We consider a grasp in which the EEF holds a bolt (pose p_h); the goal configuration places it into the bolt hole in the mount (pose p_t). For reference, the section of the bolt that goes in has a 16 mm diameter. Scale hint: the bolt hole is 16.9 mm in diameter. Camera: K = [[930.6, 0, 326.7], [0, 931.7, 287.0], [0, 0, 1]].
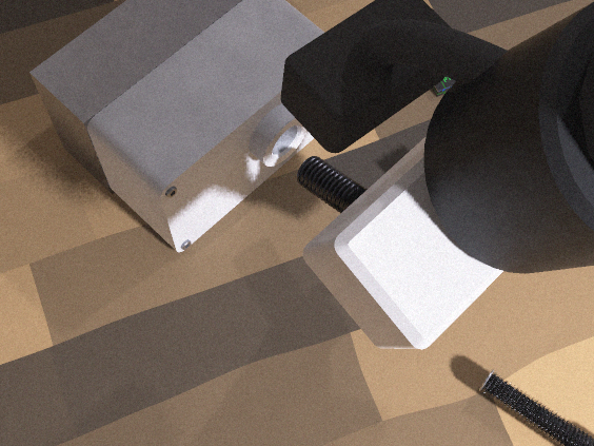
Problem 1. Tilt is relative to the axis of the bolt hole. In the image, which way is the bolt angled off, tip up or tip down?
Tip down
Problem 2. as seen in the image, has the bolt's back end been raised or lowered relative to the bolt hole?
it's been raised.
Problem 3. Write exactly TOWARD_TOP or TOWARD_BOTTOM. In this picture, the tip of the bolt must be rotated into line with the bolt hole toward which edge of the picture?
TOWARD_TOP
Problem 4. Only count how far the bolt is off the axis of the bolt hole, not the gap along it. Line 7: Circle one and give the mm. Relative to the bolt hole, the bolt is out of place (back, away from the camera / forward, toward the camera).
Back, away from the camera, 3 mm
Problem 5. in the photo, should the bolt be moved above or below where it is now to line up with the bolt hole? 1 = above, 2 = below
1
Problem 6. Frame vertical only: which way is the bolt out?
Toward the bottom
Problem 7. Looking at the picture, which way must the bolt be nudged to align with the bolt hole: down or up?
Up
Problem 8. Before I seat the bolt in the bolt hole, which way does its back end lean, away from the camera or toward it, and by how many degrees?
Toward the camera, by 13 degrees.
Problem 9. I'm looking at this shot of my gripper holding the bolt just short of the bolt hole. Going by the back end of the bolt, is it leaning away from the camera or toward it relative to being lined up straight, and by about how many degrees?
Toward the camera, 13°
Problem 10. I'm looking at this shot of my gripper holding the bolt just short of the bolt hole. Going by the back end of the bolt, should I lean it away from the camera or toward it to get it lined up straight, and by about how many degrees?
Away from the camera, 13°
